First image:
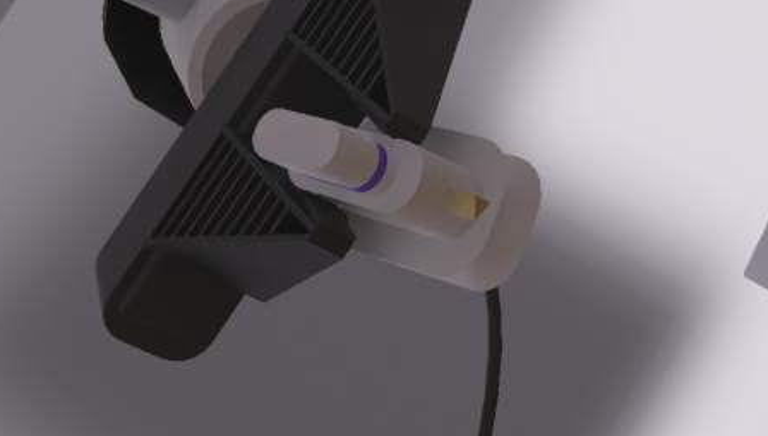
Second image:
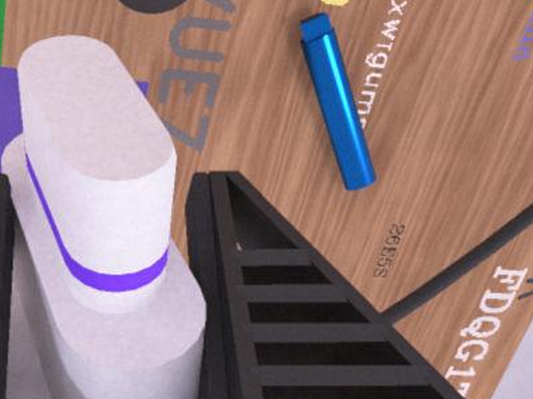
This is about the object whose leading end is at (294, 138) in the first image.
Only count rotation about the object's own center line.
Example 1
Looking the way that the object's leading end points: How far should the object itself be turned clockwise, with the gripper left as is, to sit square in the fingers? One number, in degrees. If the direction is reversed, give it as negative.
-18.5

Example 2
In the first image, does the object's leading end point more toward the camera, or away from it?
Toward
